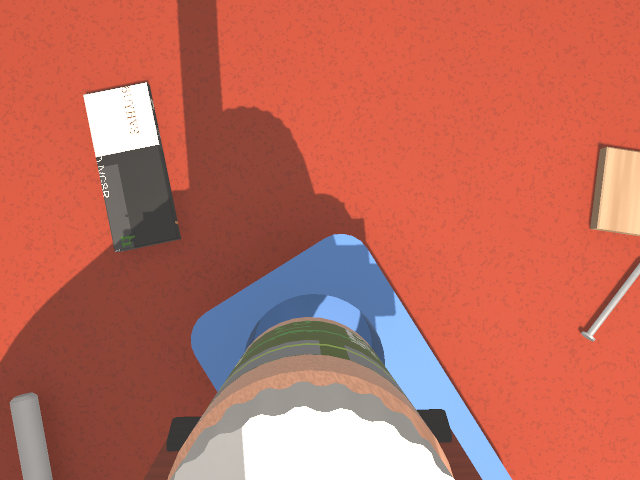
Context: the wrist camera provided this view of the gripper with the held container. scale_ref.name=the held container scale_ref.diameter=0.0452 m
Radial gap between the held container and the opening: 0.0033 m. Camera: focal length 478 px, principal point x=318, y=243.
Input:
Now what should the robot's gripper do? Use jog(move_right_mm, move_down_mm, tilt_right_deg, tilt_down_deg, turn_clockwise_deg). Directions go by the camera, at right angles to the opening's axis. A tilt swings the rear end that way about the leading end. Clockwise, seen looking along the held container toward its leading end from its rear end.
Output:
jog(1.9, -0.7, 0, 0, 0)

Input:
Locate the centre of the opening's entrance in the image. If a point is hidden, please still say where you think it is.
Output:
x=314, y=365

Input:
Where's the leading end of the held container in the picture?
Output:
x=309, y=393

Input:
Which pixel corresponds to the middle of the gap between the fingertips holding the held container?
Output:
x=309, y=423

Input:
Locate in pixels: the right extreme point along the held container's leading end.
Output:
x=379, y=392

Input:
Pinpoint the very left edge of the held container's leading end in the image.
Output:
x=239, y=393

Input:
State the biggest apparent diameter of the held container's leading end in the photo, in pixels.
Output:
141 px

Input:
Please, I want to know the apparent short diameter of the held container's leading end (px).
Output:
139 px

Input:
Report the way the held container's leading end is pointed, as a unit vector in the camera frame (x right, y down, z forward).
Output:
[-0.02, 0.03, 1.00]

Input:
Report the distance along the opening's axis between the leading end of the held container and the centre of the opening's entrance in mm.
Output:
Hard to tell when looking along the axis: roughly 27 to 45 mm. A look from the side would settle it.

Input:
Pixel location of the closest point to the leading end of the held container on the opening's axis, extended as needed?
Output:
x=316, y=390

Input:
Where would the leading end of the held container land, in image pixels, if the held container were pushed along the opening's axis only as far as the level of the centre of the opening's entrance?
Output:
x=309, y=367
